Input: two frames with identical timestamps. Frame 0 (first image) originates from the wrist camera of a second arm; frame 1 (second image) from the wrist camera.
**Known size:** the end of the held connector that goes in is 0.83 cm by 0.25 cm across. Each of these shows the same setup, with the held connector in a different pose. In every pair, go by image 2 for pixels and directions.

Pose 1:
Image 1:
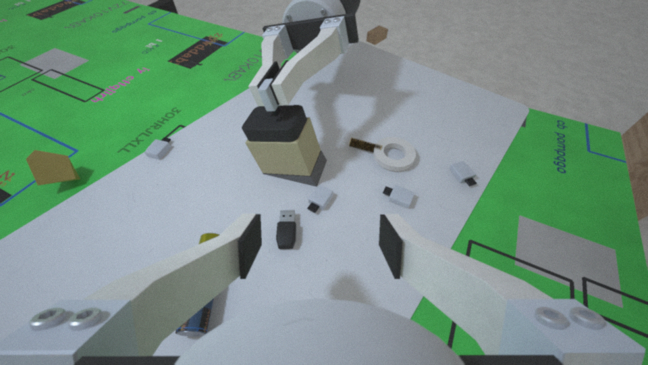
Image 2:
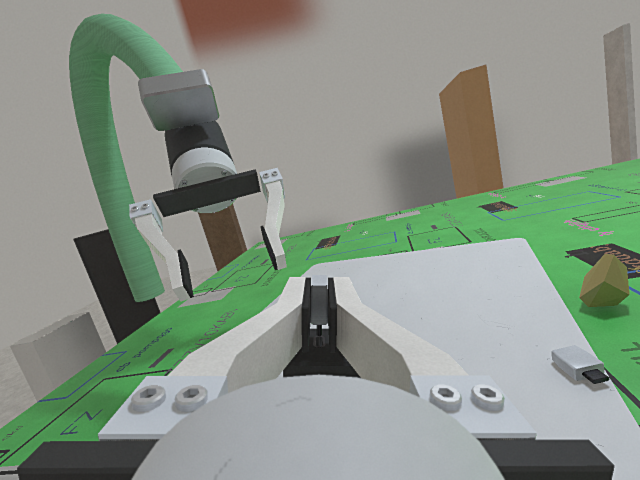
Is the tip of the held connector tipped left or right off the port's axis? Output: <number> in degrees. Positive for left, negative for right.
0

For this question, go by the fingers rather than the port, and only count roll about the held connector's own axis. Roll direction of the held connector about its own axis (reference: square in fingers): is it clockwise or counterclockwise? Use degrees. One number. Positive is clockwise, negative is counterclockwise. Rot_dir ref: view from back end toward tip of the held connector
0

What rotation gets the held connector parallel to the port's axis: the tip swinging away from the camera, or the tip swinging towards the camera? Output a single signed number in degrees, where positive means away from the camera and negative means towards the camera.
0

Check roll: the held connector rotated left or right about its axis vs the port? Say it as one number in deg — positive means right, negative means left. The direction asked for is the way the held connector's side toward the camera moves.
0

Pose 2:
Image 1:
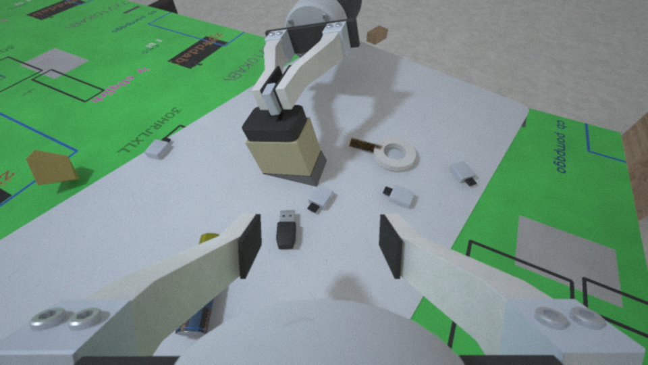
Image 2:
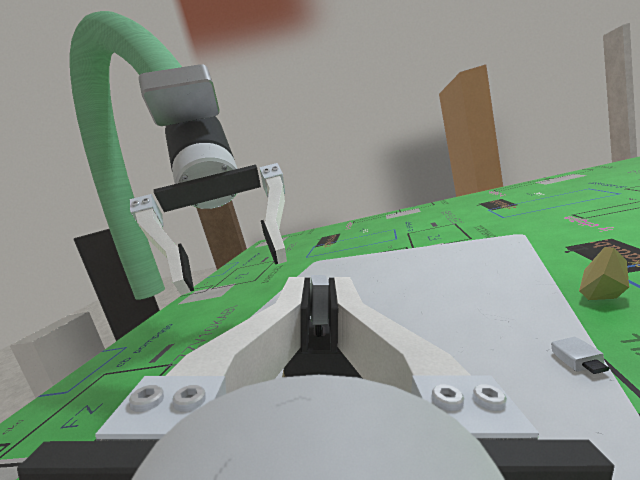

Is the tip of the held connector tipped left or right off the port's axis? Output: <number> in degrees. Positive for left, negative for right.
1

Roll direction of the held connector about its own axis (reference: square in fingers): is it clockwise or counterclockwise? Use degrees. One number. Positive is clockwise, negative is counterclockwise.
-6

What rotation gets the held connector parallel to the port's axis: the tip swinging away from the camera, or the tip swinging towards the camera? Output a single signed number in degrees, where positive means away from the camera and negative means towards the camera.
0

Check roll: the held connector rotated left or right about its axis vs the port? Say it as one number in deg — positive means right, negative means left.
6

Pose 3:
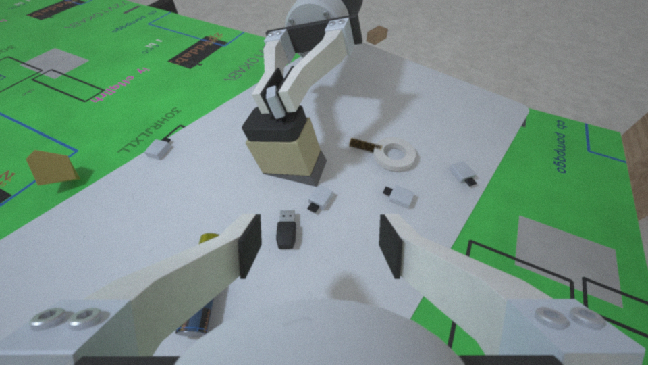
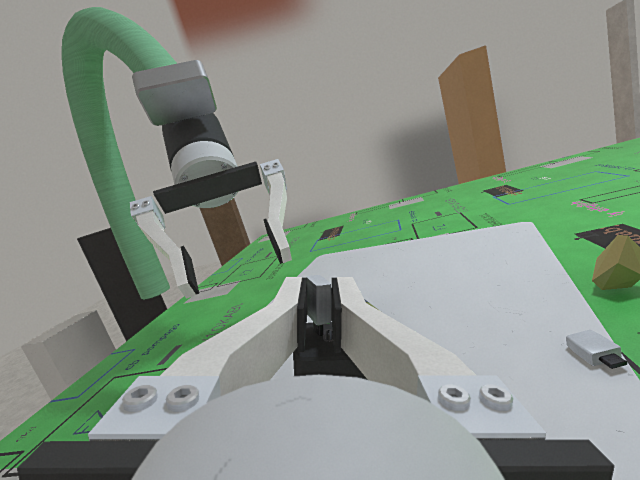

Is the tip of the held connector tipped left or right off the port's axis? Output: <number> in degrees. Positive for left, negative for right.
2

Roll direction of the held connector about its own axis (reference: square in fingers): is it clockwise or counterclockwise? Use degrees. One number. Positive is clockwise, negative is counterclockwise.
-22

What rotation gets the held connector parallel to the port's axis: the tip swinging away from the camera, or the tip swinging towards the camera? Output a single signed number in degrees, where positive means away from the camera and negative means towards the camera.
2

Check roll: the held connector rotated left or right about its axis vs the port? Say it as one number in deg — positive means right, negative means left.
22

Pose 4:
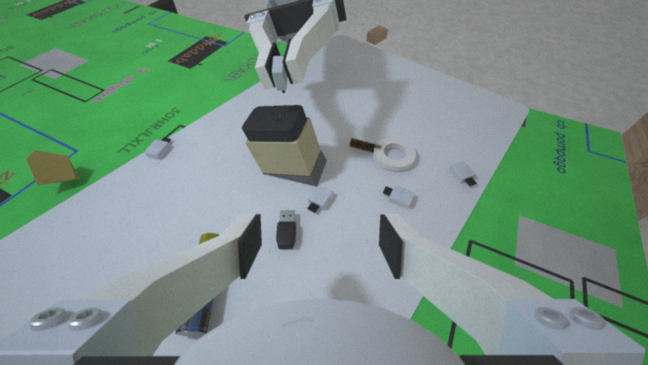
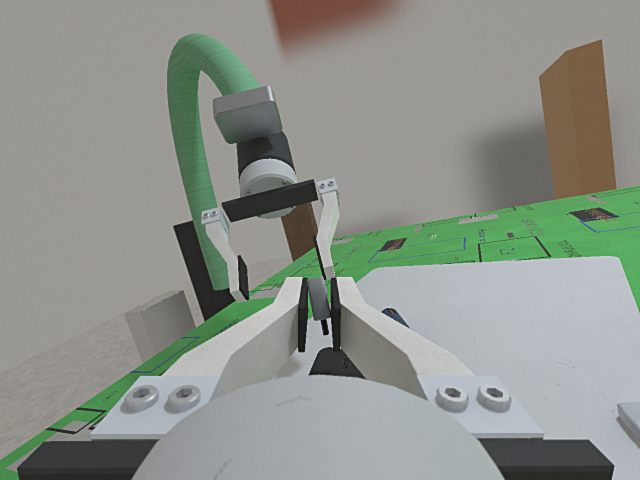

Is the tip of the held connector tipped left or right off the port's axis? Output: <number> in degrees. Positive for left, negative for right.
-12

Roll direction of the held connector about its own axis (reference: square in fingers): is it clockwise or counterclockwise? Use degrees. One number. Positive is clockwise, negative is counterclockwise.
2

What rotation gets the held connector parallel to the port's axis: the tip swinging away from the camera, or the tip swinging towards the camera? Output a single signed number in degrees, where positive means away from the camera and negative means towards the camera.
20

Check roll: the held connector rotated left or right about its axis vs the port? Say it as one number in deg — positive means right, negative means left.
13
